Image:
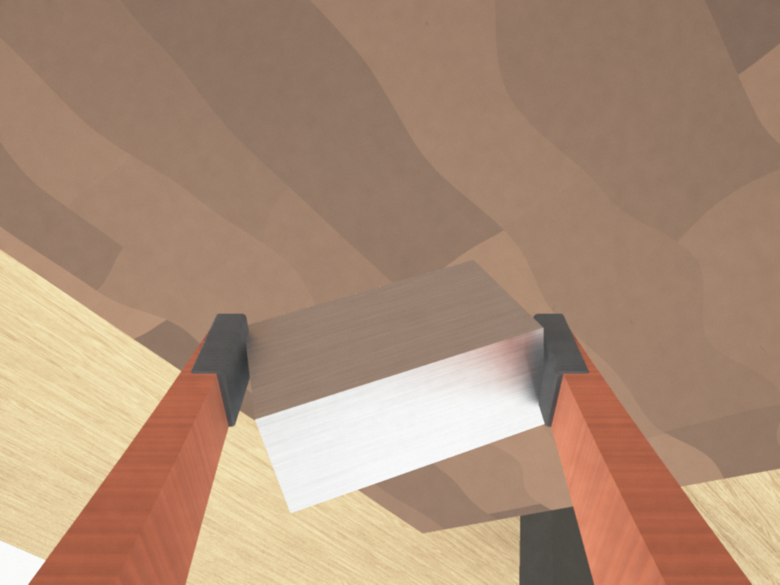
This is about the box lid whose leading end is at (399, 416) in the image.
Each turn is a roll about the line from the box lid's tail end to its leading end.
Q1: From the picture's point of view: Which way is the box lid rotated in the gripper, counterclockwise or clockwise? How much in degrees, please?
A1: 16.8 degrees counterclockwise
